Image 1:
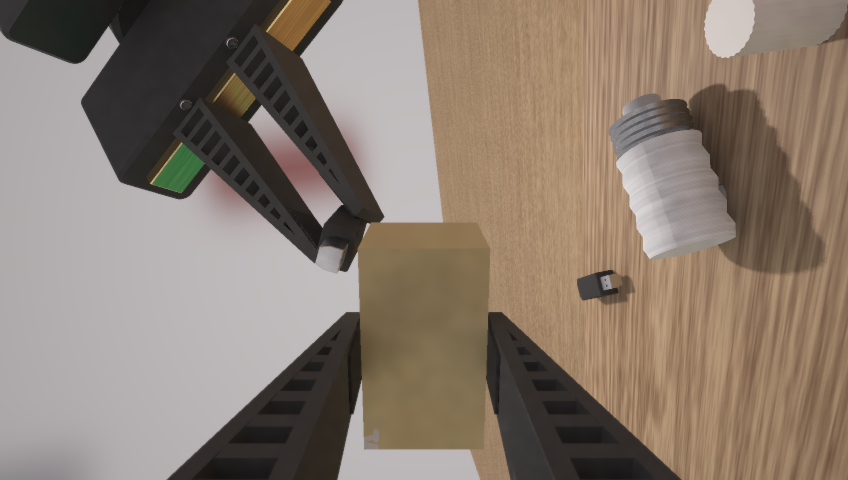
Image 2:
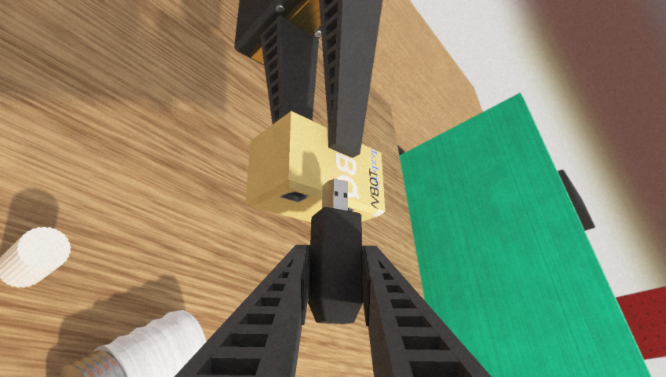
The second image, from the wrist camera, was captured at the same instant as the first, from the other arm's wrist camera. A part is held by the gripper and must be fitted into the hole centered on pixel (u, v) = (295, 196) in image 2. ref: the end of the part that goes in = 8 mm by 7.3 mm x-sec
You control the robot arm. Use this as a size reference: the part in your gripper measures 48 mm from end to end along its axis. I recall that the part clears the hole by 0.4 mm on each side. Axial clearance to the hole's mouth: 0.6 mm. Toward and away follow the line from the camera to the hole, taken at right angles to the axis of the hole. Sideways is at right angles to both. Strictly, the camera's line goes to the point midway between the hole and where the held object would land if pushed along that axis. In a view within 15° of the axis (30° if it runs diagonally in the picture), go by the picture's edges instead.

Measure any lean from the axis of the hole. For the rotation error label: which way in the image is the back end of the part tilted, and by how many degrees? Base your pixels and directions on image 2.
Left, 2°

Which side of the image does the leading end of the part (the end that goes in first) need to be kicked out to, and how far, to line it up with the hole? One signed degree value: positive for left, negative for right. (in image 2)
2°

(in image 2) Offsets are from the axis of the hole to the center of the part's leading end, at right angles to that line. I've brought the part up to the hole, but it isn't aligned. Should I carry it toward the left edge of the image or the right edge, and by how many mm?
The left edge, 15.6 mm

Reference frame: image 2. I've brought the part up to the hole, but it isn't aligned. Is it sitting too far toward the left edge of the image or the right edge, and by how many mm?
The right edge, 15.6 mm

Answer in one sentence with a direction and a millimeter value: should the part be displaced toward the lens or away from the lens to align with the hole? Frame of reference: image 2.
It should be displaced 14.6 mm away from the lens.

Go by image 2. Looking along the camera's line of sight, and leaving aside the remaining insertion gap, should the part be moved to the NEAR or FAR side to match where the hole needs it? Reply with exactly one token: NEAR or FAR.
FAR

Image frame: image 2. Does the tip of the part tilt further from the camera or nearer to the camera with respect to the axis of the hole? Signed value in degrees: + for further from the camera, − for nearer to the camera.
0

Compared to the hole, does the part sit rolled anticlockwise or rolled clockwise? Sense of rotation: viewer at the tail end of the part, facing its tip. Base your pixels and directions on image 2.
Anticlockwise
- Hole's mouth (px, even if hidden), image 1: [397, 250]
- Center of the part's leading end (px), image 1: [328, 258]
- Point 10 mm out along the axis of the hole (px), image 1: [399, 242]
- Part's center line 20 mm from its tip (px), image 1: [340, 241]
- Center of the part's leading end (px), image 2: [336, 183]
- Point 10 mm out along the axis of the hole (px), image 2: [294, 220]
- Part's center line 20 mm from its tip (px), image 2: [335, 236]
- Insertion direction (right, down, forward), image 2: [-0.01, -0.92, 0.39]
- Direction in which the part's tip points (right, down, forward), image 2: [0.01, -0.92, 0.40]
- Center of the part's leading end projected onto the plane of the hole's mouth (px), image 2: [336, 181]
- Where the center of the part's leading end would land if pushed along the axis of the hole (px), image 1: [328, 259]

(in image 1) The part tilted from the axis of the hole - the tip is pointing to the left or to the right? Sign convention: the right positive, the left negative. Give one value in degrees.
0
